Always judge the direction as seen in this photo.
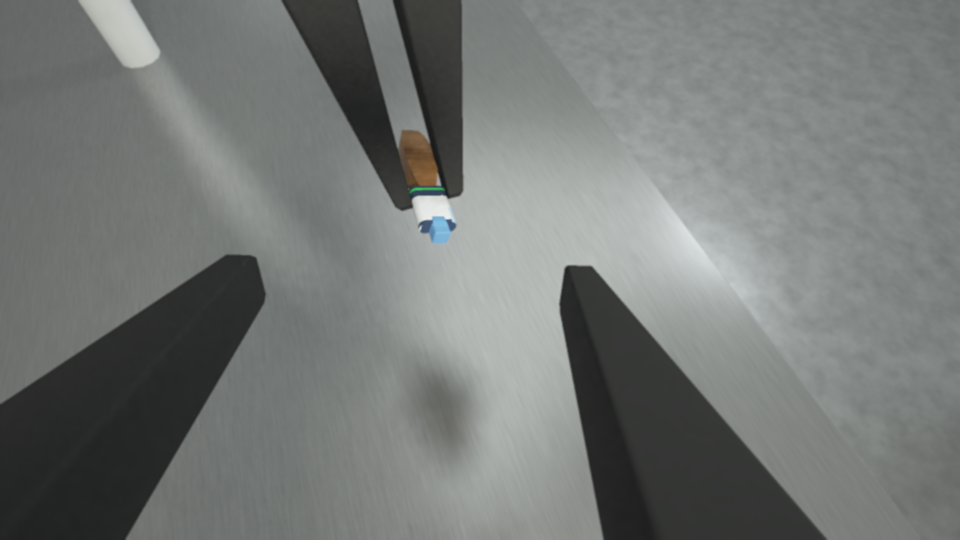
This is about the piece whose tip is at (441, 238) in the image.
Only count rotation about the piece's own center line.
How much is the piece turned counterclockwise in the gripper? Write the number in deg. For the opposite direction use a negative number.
-17.4
